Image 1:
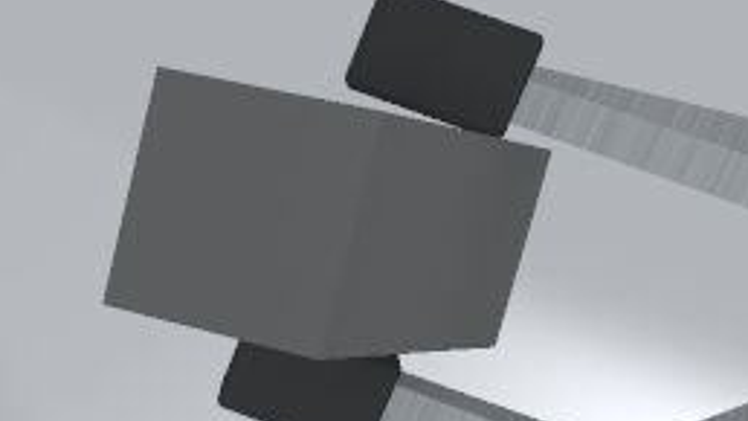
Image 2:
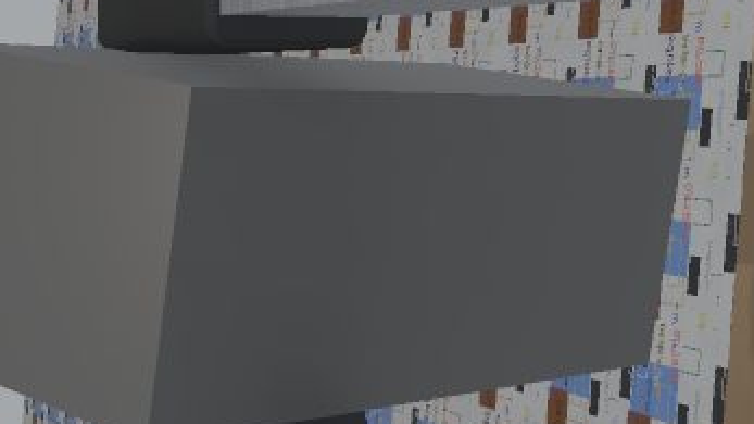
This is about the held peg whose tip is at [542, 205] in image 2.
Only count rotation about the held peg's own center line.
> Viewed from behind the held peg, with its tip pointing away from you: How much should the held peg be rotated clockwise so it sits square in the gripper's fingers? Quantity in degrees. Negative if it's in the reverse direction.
-9
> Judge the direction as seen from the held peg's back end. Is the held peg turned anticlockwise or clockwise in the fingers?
Clockwise
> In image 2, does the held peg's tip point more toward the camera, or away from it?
Away
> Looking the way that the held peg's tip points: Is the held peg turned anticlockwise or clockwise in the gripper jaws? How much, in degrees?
Clockwise, 9°
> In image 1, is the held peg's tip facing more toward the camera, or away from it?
Toward
